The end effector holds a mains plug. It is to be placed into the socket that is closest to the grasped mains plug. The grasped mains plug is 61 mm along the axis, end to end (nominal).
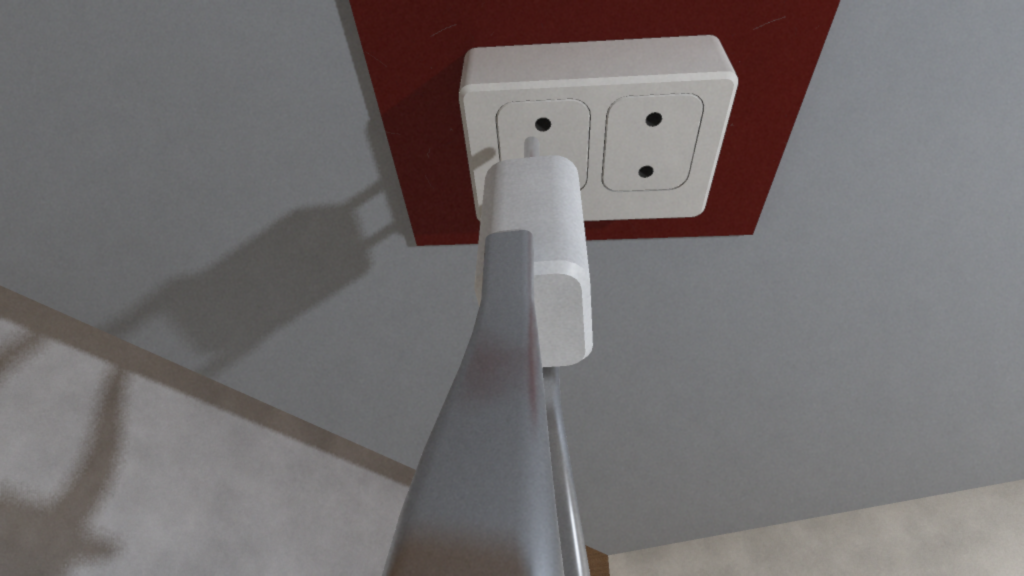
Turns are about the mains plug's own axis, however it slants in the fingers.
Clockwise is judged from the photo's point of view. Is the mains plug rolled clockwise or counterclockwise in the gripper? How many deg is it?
clockwise, 3 degrees
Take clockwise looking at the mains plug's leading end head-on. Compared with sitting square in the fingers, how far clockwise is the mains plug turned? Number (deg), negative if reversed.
-3
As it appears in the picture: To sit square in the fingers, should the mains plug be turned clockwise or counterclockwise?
counterclockwise
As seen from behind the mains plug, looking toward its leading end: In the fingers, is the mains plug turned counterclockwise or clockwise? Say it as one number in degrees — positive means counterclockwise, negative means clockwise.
-3
